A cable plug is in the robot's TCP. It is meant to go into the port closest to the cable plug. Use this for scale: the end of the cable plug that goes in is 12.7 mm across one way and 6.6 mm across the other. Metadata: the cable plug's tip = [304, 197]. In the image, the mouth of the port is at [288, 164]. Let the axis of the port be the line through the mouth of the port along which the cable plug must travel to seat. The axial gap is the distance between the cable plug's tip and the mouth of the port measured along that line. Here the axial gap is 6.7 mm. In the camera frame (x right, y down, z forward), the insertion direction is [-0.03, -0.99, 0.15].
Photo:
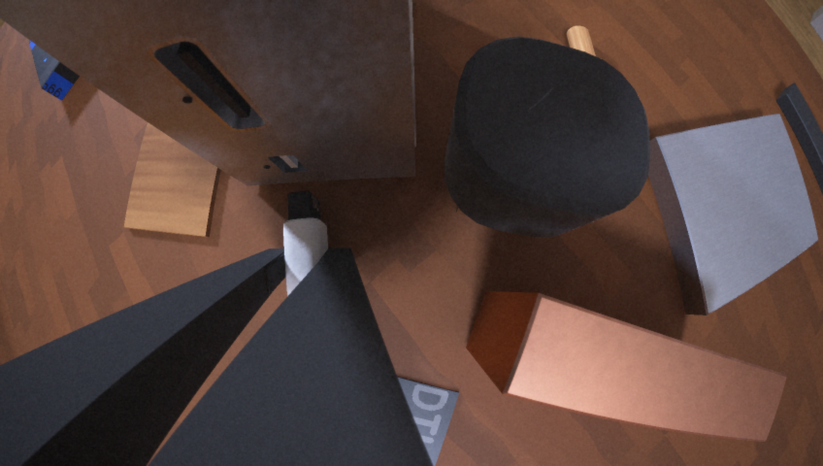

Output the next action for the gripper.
Swing the cable plug's back end 4 deg to the left, pivoting on its tip. Move the cable plug 5 mm to the left and 9 mm toward the viewer. Then slide it straight in.
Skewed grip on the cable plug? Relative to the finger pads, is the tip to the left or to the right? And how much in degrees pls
5 deg left
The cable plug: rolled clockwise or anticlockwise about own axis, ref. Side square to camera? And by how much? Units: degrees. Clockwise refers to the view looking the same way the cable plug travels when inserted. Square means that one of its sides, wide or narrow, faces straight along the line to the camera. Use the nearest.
15 deg anticlockwise
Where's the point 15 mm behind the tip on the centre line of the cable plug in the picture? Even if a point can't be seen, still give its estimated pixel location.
[306, 248]
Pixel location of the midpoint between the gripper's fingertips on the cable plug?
[311, 257]
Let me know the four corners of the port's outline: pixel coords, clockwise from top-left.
[266, 157], [292, 154], [308, 171], [284, 172]
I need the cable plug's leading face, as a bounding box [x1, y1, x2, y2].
[287, 190, 320, 203]
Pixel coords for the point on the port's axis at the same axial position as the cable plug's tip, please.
[287, 188]
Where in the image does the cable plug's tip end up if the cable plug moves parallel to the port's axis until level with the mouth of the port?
[305, 175]
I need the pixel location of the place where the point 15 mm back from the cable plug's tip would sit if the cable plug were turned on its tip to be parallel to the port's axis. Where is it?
[303, 248]
